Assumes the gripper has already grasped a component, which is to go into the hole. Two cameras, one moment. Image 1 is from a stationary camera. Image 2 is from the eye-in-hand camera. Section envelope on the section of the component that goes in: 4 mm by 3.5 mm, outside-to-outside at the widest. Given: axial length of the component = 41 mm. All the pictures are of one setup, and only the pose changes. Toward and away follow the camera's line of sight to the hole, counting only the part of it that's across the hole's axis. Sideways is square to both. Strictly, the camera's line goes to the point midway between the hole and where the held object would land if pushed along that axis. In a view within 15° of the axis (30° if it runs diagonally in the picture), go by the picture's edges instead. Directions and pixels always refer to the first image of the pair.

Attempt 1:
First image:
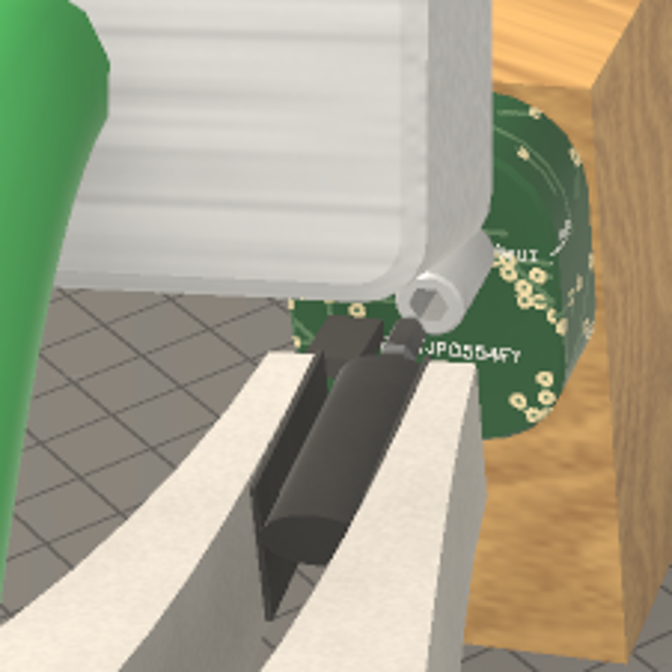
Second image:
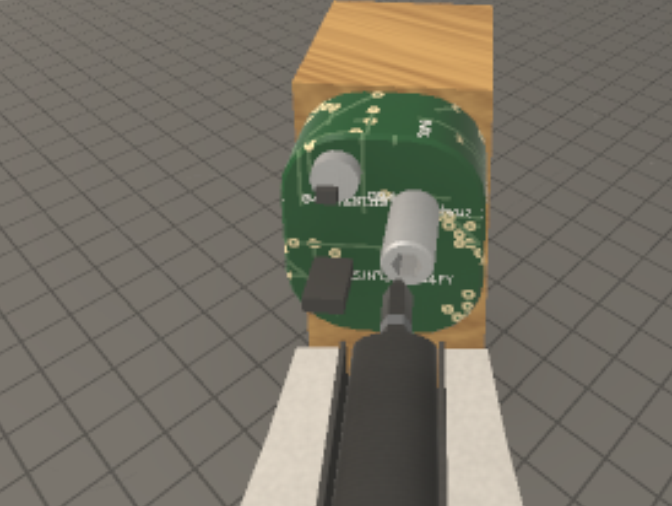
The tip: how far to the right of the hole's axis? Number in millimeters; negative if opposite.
-0.4
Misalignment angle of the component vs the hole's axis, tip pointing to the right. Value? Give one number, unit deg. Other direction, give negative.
-4
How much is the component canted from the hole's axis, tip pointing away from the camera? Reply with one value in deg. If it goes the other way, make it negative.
2
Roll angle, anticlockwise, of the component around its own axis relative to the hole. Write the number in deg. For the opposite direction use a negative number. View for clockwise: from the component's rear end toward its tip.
0
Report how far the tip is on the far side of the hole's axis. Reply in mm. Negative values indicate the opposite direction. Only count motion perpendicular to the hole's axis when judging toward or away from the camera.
1.0
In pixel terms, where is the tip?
(413, 323)
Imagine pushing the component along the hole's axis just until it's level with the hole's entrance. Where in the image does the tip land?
(421, 310)

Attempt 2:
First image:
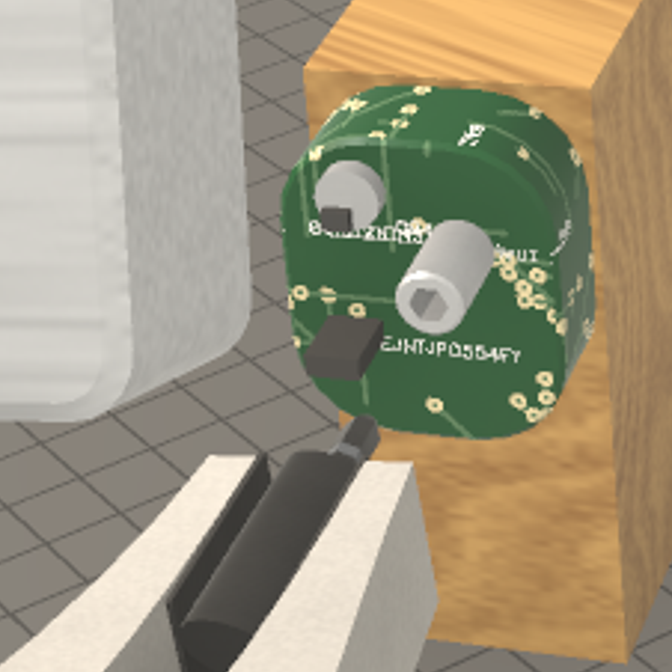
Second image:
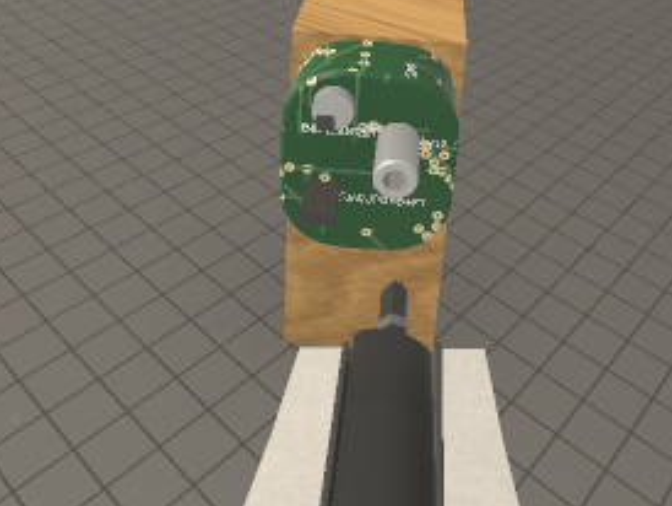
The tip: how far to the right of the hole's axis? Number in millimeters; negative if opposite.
0.9
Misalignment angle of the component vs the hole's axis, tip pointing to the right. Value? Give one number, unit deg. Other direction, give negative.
0
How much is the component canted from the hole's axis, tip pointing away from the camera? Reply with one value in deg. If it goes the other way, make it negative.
1
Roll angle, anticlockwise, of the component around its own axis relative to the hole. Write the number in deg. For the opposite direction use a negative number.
-18
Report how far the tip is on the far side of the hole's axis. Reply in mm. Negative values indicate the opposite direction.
-0.8
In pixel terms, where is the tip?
(368, 422)
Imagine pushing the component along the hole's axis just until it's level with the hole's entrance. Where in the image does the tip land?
(438, 304)
